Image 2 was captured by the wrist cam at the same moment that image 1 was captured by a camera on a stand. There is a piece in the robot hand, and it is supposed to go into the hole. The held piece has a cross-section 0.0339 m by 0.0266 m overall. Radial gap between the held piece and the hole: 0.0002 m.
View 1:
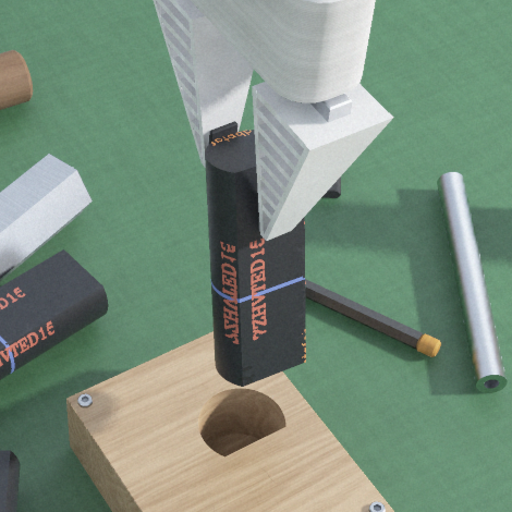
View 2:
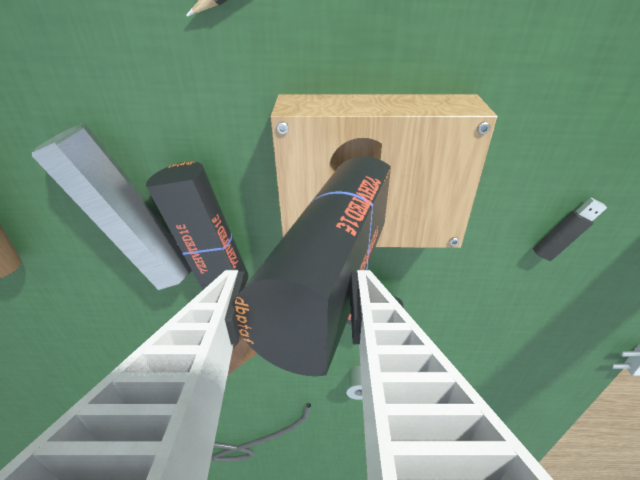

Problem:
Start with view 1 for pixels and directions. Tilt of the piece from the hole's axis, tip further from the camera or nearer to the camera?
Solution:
nearer

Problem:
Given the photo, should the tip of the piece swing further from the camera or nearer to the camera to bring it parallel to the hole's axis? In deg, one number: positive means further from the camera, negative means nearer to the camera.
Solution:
17

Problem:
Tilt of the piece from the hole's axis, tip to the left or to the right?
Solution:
right

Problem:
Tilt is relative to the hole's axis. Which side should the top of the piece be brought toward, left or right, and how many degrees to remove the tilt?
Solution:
Right, 6°

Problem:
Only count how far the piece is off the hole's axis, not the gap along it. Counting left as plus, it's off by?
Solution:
-5 mm

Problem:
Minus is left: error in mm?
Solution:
5 mm

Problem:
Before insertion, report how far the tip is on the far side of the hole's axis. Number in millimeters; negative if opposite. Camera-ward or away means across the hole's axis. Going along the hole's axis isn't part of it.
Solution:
4
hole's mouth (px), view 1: (242, 423)
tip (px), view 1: (260, 361)
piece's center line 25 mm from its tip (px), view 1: (258, 305)
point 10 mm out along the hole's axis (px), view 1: (243, 408)
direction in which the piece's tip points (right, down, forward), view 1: [0.05, 0.86, 0.51]
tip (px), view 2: (366, 193)
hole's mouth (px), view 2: (361, 168)
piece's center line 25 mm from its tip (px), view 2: (352, 219)
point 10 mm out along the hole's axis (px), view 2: (362, 178)
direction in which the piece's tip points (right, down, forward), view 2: [0.30, -0.53, 0.79]
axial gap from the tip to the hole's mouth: 35 mm
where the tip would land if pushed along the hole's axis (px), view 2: (361, 158)
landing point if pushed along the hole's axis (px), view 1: (255, 417)

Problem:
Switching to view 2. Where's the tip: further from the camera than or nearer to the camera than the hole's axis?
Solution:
nearer

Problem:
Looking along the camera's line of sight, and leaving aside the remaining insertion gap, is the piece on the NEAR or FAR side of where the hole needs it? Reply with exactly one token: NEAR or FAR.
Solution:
NEAR
